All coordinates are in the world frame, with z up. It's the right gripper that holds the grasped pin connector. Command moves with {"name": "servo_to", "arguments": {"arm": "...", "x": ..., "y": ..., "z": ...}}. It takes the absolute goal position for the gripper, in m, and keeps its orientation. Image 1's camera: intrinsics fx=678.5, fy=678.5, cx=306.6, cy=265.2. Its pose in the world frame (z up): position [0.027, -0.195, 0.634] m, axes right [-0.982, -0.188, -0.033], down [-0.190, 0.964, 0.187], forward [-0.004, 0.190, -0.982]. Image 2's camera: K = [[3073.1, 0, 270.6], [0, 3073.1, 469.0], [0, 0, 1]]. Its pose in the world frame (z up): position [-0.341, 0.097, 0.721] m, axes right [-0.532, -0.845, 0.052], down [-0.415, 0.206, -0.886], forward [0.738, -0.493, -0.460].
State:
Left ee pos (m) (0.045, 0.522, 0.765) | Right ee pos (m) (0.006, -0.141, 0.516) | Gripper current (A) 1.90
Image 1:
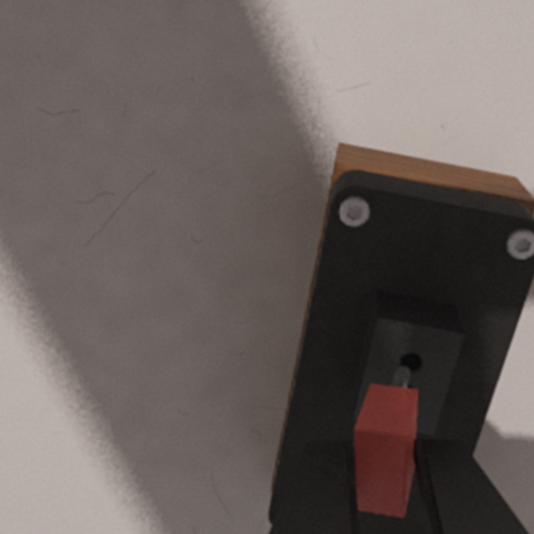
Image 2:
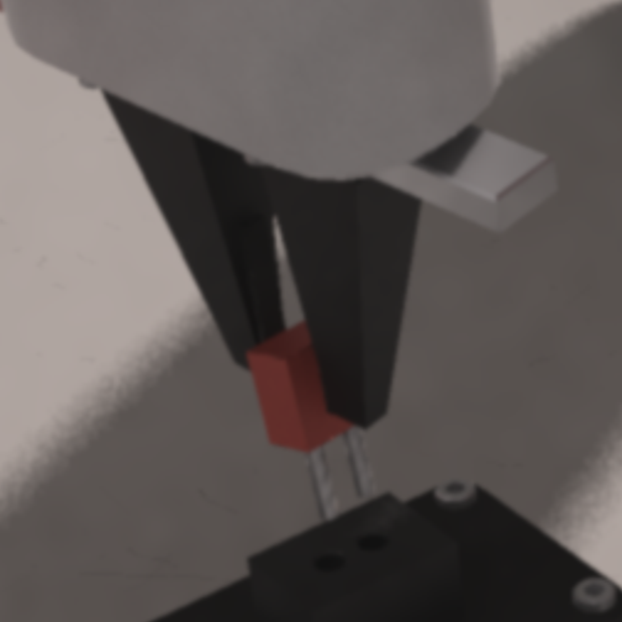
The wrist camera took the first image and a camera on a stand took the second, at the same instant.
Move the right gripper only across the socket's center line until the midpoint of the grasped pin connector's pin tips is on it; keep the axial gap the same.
{"name": "servo_to", "arguments": {"arm": "right", "x": 0.004, "y": -0.140, "z": 0.516}}
